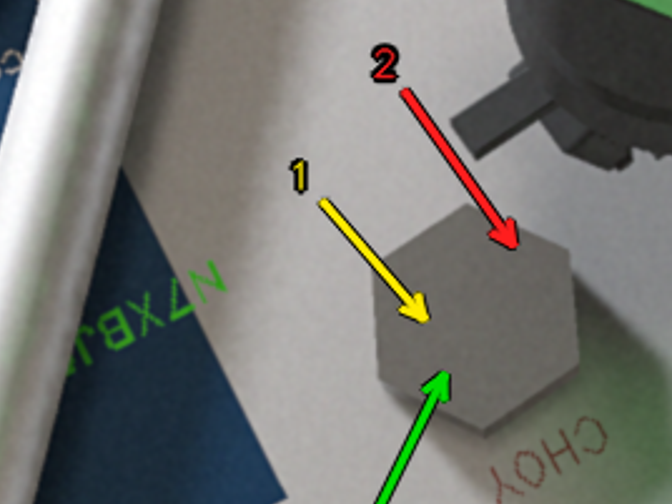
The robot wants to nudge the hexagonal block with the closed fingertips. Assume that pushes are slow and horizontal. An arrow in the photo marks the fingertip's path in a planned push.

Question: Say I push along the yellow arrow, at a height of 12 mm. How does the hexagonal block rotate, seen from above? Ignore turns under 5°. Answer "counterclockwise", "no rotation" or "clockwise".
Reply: counterclockwise
